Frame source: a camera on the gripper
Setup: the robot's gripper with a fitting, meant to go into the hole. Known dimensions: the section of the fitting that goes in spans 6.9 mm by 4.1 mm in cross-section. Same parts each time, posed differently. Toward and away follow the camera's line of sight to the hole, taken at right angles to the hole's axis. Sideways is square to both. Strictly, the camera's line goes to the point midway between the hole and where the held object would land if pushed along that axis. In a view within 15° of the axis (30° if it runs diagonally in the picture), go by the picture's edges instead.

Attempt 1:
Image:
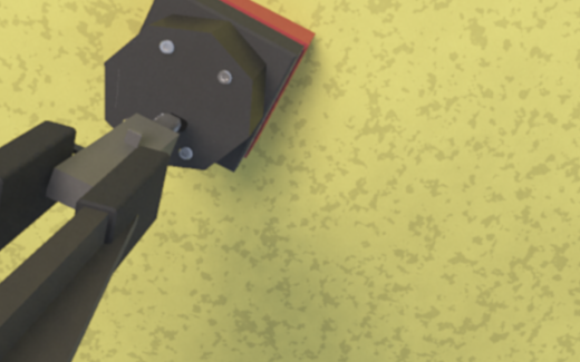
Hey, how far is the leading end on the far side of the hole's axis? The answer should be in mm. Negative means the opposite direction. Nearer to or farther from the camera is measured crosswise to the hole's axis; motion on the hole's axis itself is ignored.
-4.1
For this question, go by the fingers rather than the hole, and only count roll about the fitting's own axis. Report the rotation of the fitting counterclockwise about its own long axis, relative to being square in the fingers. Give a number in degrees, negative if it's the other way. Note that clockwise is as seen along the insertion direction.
-10
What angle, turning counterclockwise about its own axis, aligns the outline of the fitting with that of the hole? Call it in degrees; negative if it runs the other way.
-3

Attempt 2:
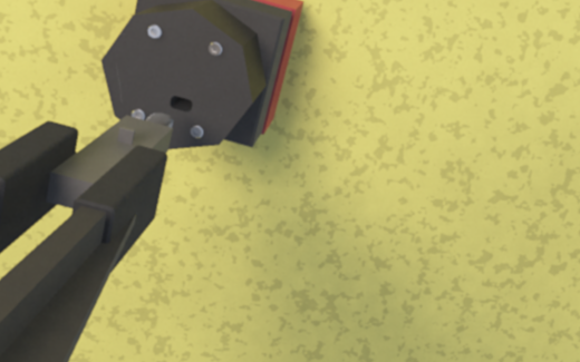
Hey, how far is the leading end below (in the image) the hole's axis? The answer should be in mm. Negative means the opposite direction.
0.0
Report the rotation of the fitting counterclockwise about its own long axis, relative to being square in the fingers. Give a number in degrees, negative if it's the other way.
0
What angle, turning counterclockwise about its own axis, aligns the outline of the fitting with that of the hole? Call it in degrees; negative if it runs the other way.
0

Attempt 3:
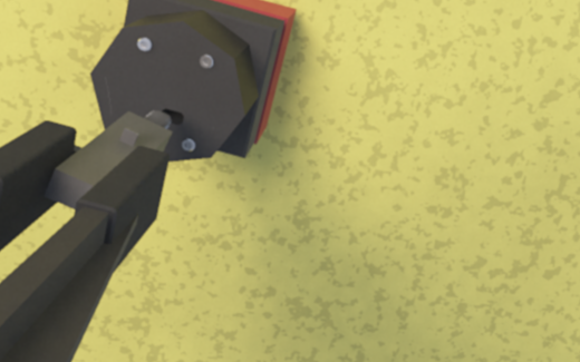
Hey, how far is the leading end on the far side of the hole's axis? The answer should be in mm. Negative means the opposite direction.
-3.4
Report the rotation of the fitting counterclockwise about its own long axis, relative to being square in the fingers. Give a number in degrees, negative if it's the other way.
-11
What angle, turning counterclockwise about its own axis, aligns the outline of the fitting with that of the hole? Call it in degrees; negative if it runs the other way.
11

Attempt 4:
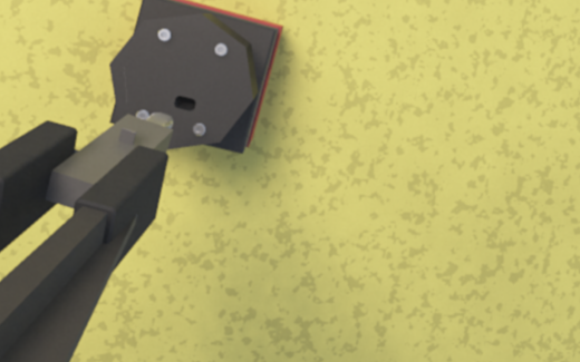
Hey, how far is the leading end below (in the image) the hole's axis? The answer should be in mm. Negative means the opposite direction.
-0.1
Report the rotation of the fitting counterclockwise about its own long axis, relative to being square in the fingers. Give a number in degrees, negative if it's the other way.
-4
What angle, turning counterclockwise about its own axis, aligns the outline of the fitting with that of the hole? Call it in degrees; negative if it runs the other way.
4

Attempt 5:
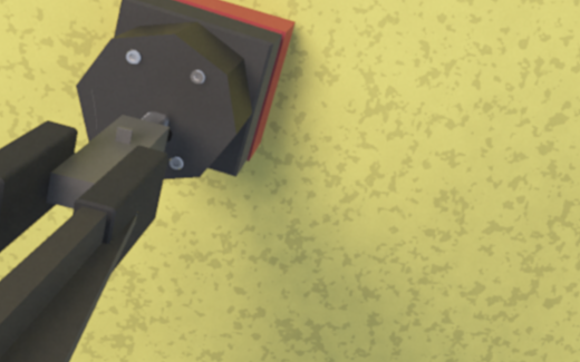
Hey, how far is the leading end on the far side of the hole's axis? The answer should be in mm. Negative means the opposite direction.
-4.1
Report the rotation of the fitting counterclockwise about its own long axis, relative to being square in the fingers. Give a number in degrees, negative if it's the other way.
0
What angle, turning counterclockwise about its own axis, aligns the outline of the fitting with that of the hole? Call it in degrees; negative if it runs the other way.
-2

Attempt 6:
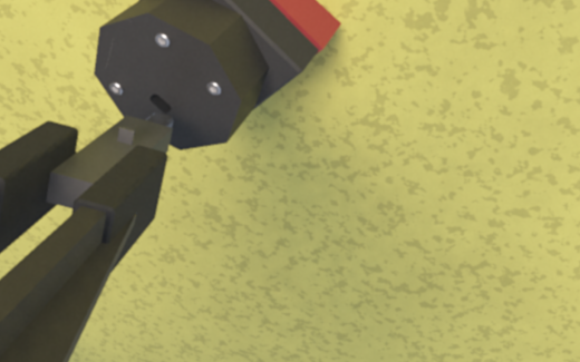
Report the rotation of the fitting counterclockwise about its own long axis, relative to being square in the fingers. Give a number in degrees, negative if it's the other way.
0
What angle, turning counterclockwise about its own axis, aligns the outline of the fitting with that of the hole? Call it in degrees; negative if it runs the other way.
-32

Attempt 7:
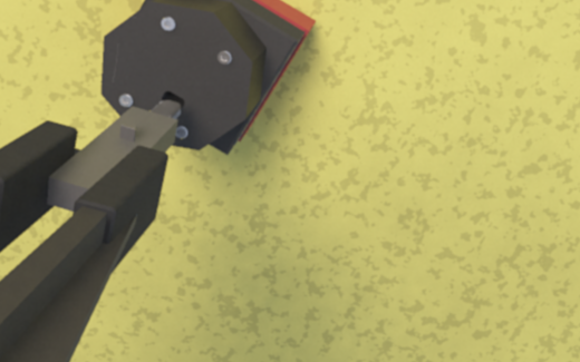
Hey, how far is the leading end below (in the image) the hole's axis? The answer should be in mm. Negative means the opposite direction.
-1.4
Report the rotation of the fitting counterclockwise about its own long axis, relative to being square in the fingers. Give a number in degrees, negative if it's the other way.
0
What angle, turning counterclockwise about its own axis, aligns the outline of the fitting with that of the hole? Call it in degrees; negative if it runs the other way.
-16

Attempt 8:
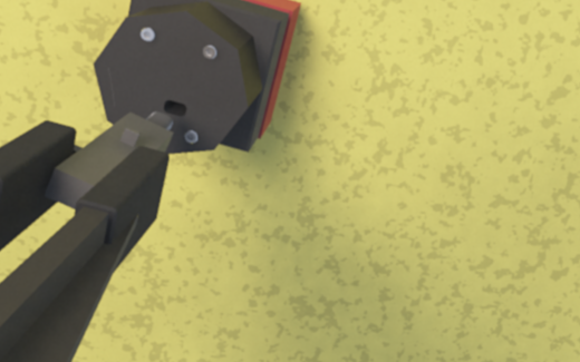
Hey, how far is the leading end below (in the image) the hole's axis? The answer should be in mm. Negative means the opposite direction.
0.0
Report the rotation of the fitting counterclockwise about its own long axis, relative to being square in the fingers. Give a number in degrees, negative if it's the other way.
-11
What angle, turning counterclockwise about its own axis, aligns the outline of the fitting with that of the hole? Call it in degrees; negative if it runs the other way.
11
